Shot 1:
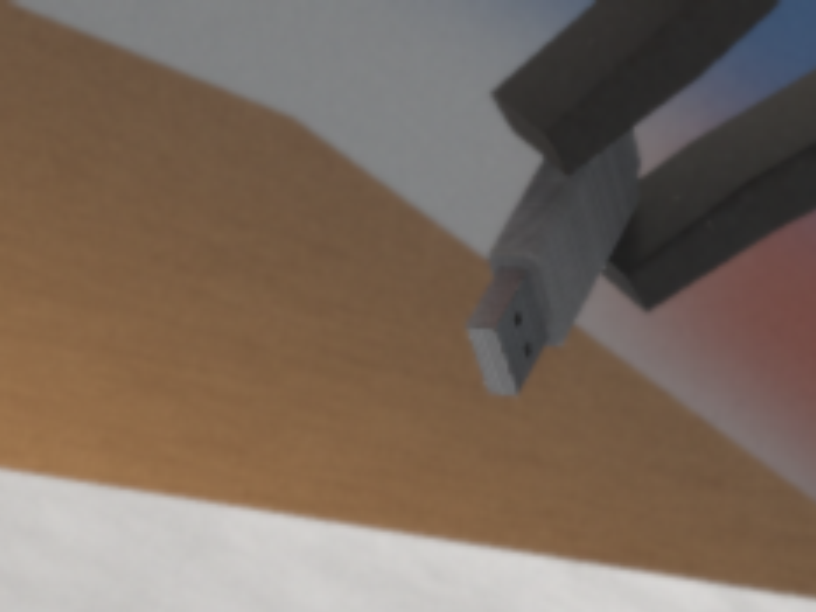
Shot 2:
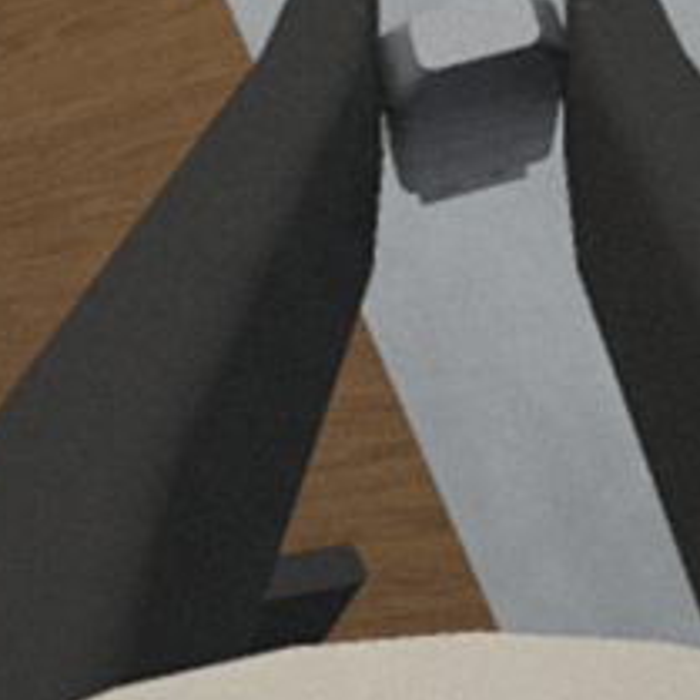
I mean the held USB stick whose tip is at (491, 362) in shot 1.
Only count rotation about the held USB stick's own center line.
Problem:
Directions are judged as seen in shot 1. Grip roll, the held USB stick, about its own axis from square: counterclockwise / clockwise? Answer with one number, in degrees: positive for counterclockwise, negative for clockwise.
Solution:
-15
